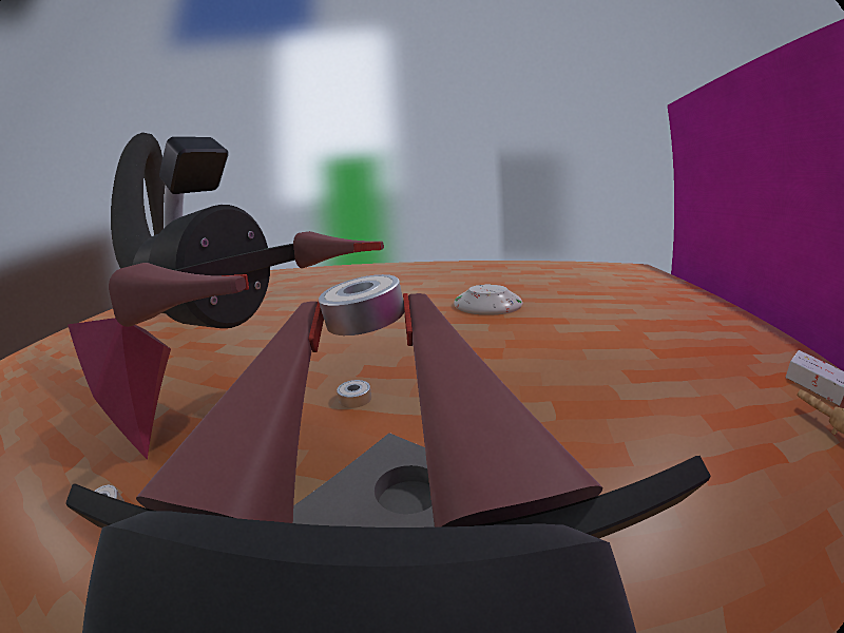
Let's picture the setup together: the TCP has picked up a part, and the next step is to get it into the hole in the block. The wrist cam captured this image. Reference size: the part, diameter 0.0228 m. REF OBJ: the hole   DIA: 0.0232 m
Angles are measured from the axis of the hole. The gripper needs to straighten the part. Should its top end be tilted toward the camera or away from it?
away
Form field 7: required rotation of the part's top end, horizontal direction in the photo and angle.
Right, 7°
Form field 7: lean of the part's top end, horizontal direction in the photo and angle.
Left, 7°
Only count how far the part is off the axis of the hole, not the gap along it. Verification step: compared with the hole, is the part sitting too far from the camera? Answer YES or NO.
YES
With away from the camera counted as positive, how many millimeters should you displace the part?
-10.3 mm
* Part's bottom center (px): [365, 316]
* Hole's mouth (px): [408, 488]
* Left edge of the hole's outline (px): [374, 492]
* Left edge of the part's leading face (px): [326, 325]
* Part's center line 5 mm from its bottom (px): [361, 300]
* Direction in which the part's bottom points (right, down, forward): [0.17, 0.91, 0.39]
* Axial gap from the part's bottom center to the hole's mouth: 58.8 mm
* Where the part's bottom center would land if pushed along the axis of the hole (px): [387, 470]
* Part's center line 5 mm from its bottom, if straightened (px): [363, 299]
